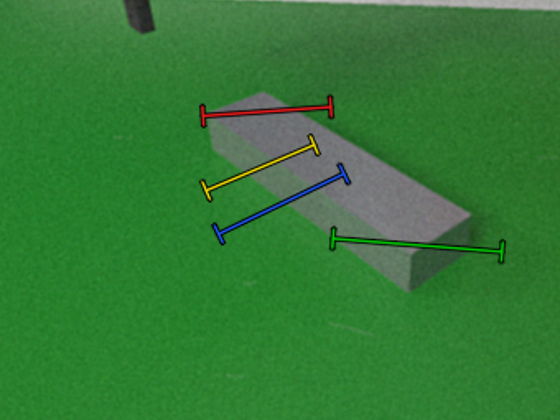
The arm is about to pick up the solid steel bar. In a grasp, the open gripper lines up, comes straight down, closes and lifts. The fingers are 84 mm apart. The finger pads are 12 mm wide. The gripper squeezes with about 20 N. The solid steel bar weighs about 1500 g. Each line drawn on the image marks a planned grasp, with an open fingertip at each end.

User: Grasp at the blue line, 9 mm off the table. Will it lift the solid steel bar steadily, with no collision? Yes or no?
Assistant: No
